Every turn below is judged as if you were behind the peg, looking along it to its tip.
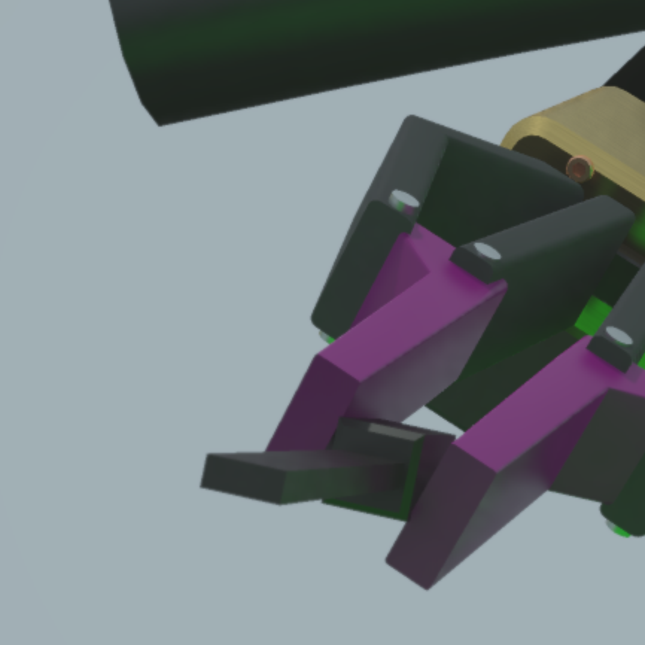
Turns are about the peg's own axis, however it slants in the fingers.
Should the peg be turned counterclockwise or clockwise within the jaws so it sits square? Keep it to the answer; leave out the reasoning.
Counterclockwise
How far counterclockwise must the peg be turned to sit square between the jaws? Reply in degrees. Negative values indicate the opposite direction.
21
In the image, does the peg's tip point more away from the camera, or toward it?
Toward
